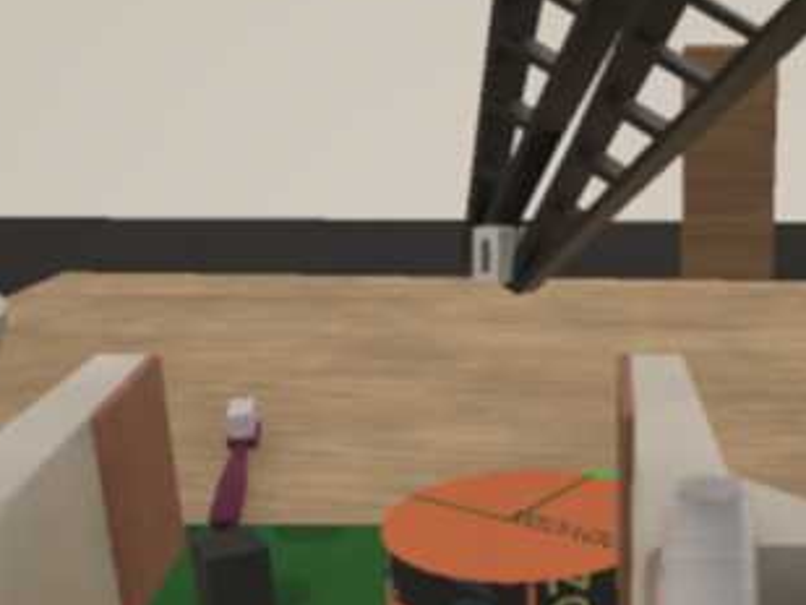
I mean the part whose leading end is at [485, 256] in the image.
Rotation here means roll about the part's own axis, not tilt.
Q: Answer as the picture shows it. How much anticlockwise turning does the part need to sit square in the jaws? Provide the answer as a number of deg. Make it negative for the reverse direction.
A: -28

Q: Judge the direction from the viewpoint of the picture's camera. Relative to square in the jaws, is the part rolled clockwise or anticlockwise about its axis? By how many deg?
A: anticlockwise, 28°

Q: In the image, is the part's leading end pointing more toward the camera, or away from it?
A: toward

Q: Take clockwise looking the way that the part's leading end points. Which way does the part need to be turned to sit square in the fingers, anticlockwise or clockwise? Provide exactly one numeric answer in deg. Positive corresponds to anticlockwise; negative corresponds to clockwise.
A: +28
